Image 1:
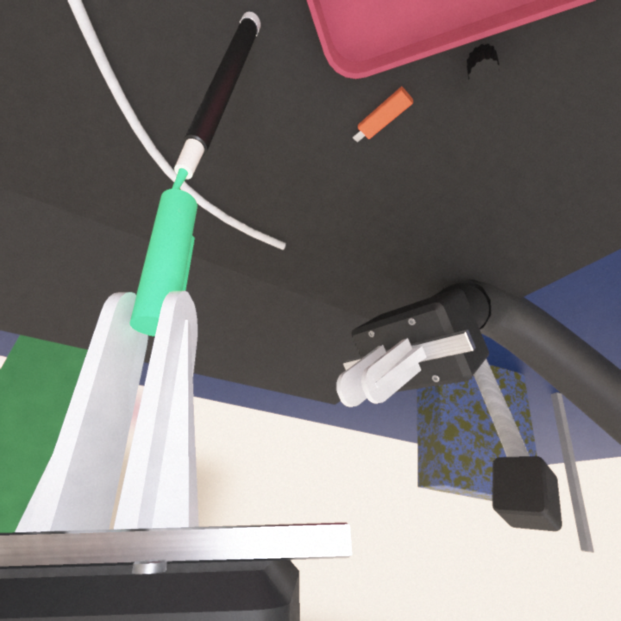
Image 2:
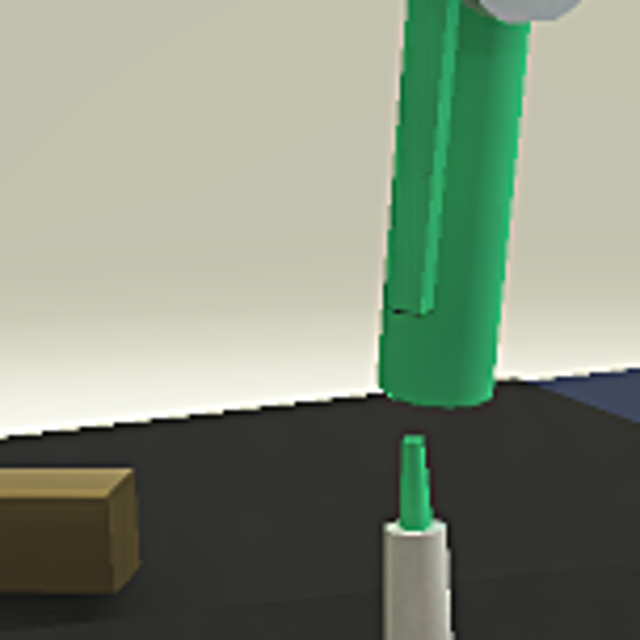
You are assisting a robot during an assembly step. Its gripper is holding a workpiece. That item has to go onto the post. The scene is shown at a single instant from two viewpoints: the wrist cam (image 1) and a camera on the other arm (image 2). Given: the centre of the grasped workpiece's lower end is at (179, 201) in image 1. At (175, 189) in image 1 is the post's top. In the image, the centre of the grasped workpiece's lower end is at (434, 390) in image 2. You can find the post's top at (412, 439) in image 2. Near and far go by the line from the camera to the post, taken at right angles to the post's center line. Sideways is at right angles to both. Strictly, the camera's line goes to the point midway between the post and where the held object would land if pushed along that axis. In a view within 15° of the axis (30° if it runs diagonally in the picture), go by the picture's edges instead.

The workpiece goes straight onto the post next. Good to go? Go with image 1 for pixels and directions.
No. Tilt the workpiece's back end 8° to the left and 5° away from the viewer, pivoting on its leading end. Move the workpiece 3 mm to the left and 2 mm away from the viewer. Then slide it straight on.
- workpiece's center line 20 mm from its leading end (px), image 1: (169, 247)
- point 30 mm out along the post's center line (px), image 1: (144, 257)
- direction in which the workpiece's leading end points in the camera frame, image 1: [-0.03, -0.86, 0.50]
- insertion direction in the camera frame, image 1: [0.14, -0.86, 0.49]
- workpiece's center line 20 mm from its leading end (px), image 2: (452, 196)
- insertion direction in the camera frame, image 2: [0.02, 0.96, 0.29]
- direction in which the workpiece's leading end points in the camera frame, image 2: [-0.10, 0.91, 0.40]
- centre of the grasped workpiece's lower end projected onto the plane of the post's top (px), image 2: (435, 444)
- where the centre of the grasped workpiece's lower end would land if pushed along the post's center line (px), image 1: (184, 190)
